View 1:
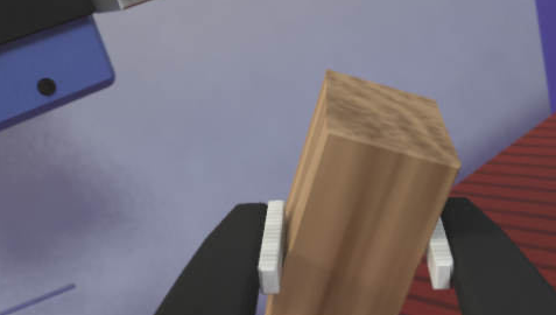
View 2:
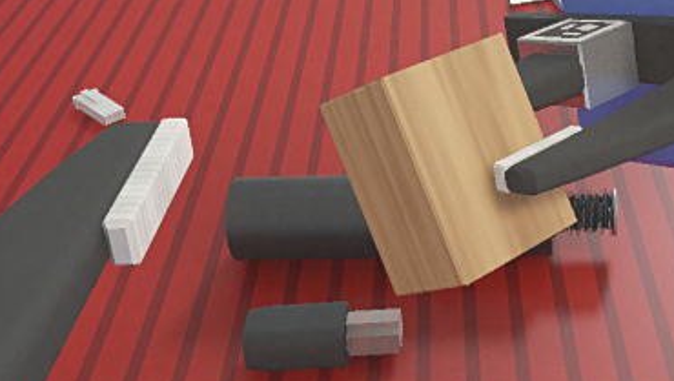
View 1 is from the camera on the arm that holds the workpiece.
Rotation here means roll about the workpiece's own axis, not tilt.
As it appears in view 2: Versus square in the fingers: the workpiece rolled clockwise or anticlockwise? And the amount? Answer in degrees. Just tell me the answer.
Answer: Anticlockwise, 18°
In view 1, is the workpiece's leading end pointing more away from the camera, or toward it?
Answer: Away
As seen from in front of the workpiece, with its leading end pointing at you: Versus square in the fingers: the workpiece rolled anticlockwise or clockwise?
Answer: Anticlockwise
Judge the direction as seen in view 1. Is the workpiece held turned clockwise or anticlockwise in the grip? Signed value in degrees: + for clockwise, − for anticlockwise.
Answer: 18
